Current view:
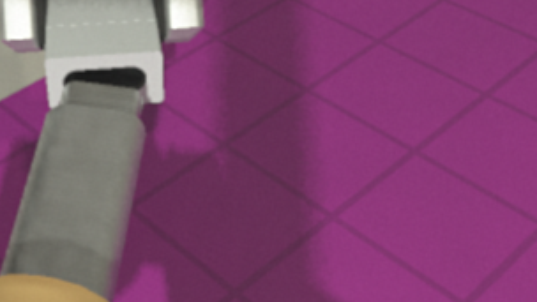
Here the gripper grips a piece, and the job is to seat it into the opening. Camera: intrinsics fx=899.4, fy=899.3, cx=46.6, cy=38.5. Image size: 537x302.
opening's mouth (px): (104, 80)
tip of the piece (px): (103, 94)
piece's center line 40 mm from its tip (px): (65, 250)
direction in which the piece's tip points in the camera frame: [0.19, -0.51, 0.84]
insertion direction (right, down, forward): [0.01, -0.54, 0.84]
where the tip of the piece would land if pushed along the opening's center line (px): (101, 59)
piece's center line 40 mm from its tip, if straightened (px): (113, 259)
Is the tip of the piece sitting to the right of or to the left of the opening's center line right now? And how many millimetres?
left, 0.4 mm
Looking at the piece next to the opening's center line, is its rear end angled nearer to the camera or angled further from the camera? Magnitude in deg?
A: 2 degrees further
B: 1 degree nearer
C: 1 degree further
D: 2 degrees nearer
D
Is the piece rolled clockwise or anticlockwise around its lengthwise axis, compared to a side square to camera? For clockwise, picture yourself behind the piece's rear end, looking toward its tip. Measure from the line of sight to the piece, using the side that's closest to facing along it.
anticlockwise
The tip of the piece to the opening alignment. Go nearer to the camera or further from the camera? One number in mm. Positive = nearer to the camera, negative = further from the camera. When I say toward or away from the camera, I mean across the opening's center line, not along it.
-5.0
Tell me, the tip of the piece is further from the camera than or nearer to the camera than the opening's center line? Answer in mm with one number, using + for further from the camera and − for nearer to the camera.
-5.0
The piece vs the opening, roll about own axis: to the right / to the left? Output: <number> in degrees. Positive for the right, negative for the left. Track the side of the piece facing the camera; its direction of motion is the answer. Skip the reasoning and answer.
7
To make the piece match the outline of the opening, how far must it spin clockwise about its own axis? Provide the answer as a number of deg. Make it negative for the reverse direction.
-7
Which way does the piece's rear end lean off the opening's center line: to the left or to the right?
left
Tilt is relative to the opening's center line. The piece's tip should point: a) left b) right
a
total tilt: 10 degrees
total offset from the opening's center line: 5.0 mm
